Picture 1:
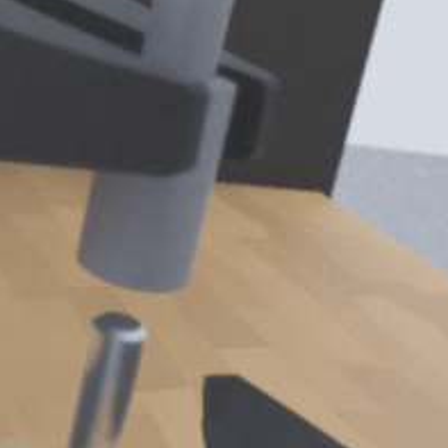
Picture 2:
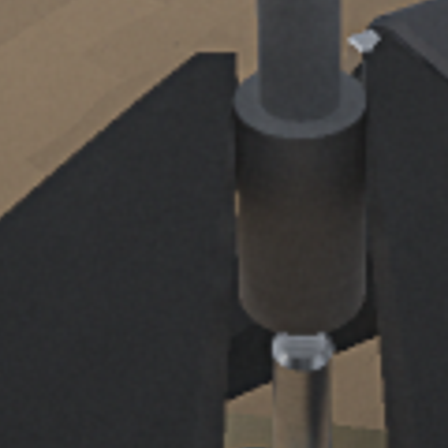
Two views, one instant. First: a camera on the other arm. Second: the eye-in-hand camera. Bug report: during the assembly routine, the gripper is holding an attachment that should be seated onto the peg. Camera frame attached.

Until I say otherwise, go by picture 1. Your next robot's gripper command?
It's lined up and straight, so guide it straight on.
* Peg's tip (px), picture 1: (120, 321)
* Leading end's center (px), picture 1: (132, 268)
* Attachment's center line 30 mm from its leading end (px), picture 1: (186, 27)
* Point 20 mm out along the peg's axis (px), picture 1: (154, 168)
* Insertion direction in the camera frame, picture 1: [-0.19, 0.96, 0.23]
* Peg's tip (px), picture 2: (302, 341)
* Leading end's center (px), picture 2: (302, 290)
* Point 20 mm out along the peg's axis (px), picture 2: (302, 190)
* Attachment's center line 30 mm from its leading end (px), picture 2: (299, 52)
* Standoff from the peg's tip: 7.0 mm
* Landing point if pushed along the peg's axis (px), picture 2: (302, 341)
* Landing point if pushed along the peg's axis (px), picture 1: (120, 321)
